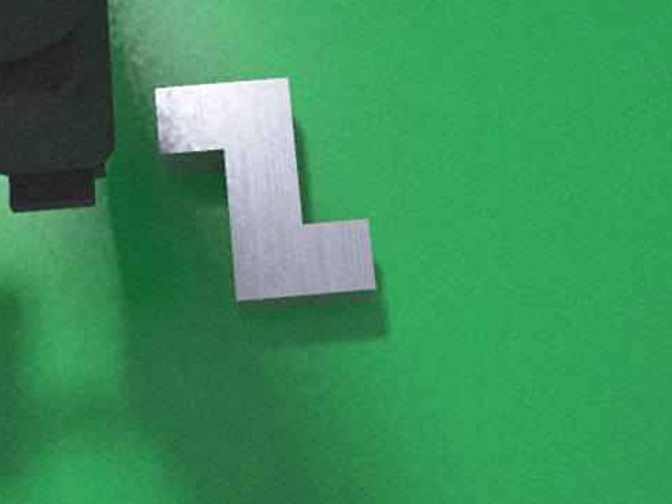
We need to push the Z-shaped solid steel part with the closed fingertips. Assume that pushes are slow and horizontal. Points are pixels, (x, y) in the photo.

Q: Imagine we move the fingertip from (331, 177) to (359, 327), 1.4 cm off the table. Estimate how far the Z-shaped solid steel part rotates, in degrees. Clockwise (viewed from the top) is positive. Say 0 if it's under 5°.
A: 33
